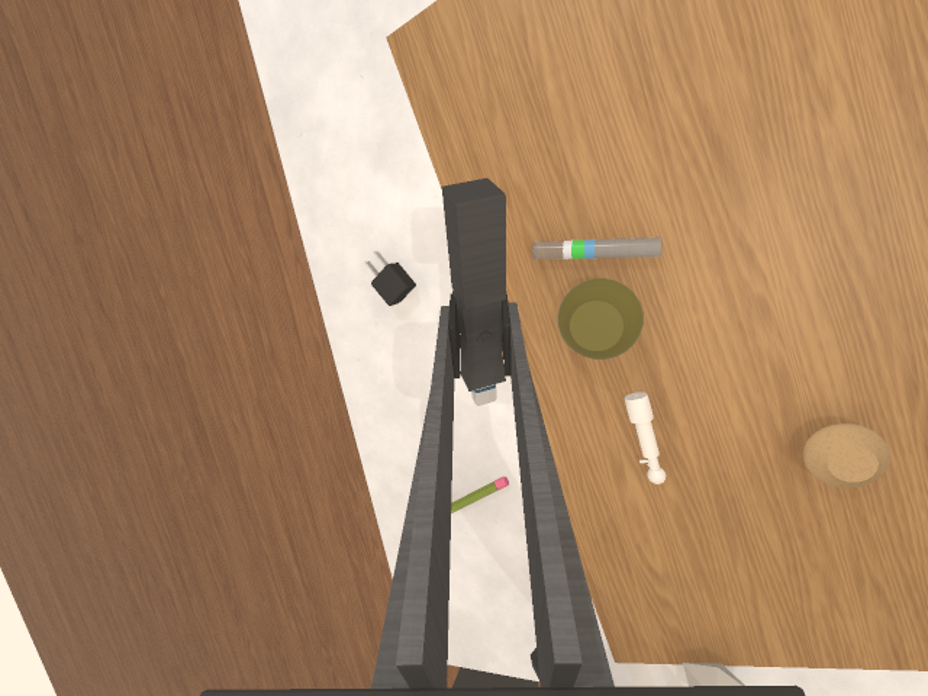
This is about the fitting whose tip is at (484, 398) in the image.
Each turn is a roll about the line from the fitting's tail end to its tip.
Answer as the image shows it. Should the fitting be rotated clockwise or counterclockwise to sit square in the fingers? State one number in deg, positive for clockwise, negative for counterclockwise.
19
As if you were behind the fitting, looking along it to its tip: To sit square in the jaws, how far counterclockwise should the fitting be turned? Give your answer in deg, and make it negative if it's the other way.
-19
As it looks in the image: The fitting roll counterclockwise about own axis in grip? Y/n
yes
